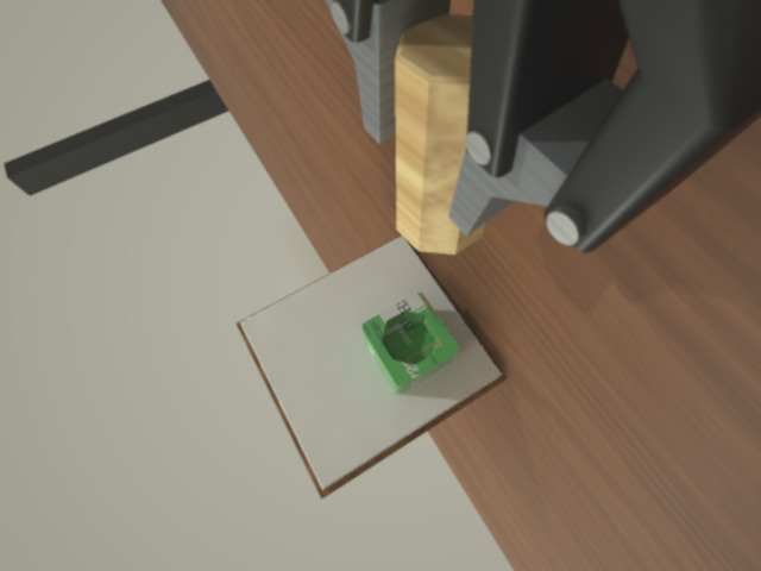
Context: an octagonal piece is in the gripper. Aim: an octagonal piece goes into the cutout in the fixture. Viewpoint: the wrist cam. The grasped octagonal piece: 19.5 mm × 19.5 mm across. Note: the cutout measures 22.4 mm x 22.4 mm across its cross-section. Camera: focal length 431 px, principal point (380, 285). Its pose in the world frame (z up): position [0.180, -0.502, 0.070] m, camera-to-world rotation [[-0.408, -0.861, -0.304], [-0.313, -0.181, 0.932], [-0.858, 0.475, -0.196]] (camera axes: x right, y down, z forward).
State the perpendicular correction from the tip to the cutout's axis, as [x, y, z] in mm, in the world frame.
[-0.2, -0.1, 3.0]
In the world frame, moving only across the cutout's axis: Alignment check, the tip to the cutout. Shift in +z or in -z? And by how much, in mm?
3.0 mm +z
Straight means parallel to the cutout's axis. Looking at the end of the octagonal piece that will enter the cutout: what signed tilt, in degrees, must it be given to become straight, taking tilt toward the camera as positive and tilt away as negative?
-9.3°
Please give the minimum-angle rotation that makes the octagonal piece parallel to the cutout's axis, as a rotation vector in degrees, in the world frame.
[-3, -2, -9]
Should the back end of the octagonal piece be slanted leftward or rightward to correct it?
It should be slanted rightward.
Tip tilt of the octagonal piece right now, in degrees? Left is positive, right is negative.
-3.7°
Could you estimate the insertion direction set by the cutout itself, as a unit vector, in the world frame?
[-0.62, 0.78, 0.00]
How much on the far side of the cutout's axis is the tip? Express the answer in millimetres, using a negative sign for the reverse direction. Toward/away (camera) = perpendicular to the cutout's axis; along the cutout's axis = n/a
2.2
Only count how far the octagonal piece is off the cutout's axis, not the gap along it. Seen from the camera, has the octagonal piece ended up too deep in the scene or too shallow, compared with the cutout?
Too deep
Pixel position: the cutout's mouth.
(409, 336)
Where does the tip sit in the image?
(439, 221)
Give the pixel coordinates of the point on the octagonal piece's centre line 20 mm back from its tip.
(447, 153)
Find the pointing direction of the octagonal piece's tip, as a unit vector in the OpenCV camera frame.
[0.04, 0.55, 0.84]
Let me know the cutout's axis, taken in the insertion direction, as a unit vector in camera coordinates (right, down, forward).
[0.01, 0.40, 0.92]
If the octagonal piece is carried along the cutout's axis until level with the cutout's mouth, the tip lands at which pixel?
(415, 333)
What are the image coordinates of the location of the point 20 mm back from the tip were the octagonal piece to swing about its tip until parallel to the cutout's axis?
(452, 166)
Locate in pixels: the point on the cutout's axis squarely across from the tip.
(429, 228)
